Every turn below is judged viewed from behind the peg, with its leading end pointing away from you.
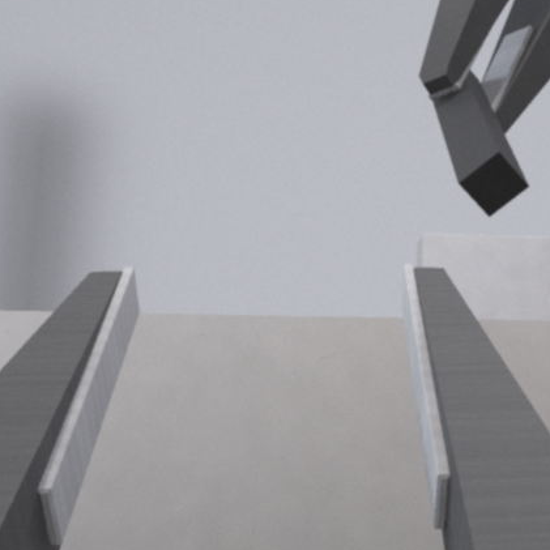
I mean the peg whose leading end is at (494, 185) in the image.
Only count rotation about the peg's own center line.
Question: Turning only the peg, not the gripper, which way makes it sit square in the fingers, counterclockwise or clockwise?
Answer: counterclockwise

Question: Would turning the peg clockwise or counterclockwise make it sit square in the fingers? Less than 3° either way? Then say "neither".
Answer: counterclockwise
